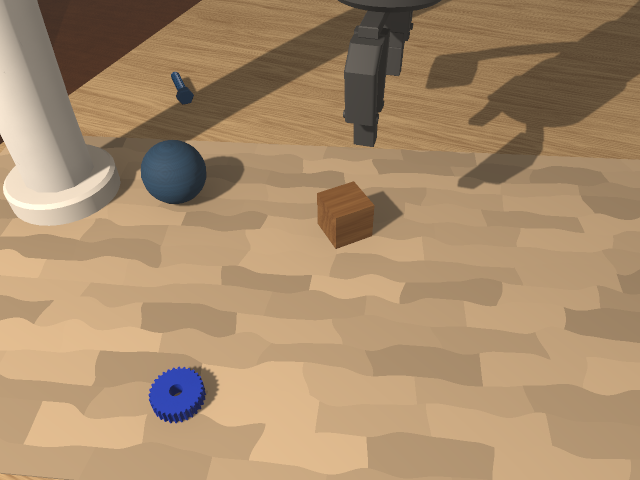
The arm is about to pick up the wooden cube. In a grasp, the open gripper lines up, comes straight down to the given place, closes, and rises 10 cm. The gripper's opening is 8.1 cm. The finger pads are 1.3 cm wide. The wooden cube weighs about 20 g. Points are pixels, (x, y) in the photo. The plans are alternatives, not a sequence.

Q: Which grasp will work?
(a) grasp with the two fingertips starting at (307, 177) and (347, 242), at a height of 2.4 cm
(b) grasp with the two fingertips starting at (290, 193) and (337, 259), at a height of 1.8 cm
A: (a)

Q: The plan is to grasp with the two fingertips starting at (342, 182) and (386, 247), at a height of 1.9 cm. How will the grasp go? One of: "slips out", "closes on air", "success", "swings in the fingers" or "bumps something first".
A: success

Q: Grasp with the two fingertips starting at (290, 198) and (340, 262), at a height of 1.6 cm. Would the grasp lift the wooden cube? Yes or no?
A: No

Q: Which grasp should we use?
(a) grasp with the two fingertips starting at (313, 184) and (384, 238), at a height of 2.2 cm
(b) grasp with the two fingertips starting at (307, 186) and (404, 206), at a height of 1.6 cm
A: (a)

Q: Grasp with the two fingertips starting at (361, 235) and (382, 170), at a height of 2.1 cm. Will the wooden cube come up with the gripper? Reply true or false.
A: false

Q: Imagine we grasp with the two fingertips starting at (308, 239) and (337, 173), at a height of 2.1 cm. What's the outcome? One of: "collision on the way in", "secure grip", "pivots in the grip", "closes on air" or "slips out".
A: slips out

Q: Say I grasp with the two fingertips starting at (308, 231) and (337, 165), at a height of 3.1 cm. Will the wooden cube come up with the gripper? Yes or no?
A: No
